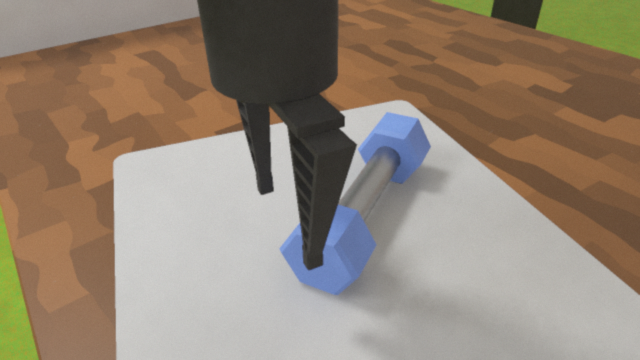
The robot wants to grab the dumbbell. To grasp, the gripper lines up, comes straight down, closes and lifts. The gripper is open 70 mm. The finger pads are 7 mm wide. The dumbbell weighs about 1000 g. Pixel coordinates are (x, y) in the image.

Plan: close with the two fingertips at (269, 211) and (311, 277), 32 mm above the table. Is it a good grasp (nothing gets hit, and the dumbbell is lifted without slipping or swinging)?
No
